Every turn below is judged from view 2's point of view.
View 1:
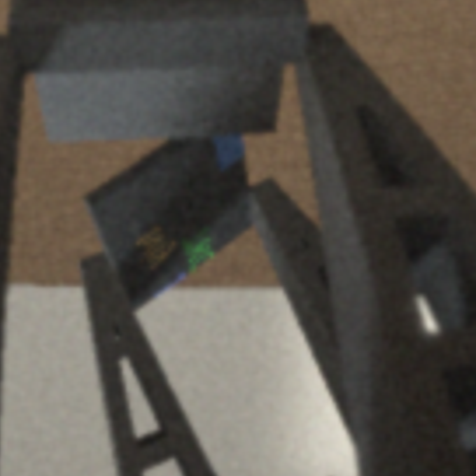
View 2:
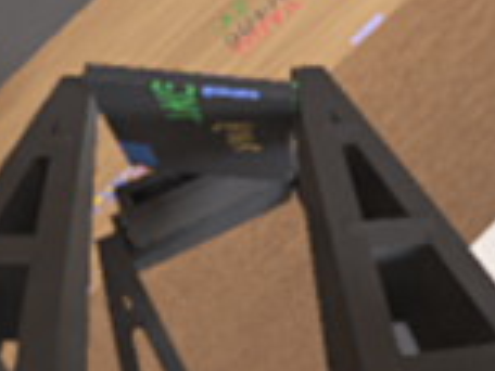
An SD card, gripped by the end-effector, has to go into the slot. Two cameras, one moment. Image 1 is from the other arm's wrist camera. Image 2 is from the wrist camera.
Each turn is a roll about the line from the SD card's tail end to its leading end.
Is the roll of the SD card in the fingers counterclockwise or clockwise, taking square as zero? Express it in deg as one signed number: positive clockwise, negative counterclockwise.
10
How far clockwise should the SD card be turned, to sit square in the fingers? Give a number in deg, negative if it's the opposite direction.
-10
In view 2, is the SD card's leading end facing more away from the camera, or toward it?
away
